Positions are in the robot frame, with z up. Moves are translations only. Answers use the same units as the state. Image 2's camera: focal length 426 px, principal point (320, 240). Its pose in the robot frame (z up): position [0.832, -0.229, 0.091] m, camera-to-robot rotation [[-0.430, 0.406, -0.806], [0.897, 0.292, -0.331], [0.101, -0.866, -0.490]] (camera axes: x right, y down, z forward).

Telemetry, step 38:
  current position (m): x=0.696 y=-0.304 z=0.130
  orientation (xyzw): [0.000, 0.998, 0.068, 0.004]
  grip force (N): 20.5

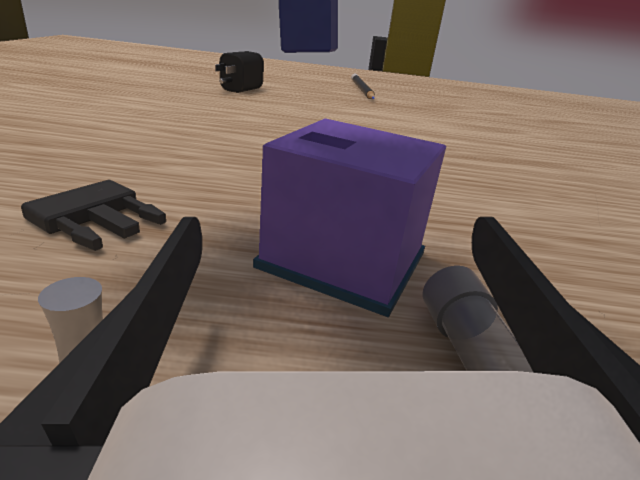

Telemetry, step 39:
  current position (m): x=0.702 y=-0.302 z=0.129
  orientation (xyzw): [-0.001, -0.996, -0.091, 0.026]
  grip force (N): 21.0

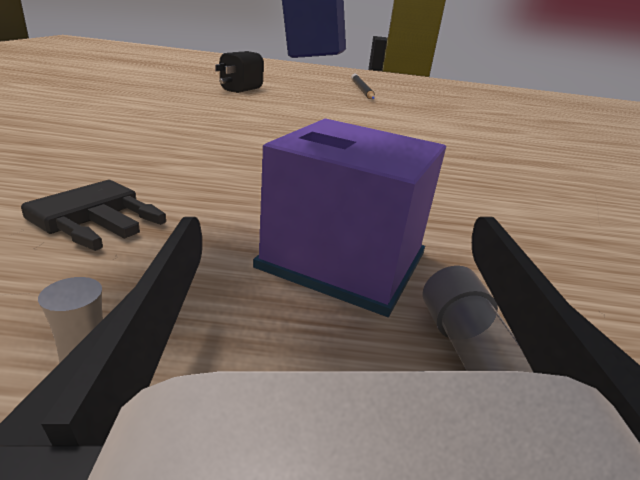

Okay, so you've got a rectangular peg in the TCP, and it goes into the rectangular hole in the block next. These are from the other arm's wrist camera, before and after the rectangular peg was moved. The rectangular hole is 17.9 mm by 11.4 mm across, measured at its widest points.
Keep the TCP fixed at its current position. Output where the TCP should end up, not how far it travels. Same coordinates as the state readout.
x=0.702 y=-0.302 z=0.129

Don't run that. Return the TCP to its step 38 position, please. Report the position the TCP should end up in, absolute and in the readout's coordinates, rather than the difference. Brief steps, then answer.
Now at x=0.702 y=-0.302 z=0.129
Move by x=-0.006 y=-0.002 z=0.001
x: 0.702 - 0.006 = 0.696
y: -0.302 - 0.002 = -0.304
z: 0.129 + 0.001 = 0.130
So: x=0.696 y=-0.304 z=0.130
